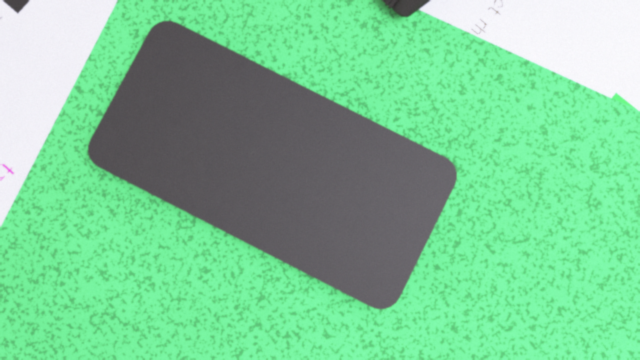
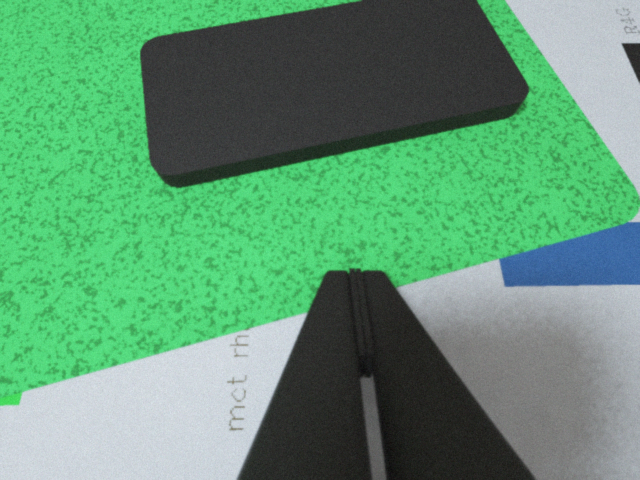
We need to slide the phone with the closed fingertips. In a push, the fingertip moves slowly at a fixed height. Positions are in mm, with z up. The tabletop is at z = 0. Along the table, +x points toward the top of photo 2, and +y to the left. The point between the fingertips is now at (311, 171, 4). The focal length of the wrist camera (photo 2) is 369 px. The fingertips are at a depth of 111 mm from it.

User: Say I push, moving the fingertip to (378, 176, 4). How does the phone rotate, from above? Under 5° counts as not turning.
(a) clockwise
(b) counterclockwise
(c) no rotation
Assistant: c

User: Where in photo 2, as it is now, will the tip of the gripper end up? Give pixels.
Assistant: (336, 103)

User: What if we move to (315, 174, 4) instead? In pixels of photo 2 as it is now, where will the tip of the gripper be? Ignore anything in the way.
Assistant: (345, 266)

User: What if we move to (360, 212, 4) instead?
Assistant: (233, 144)
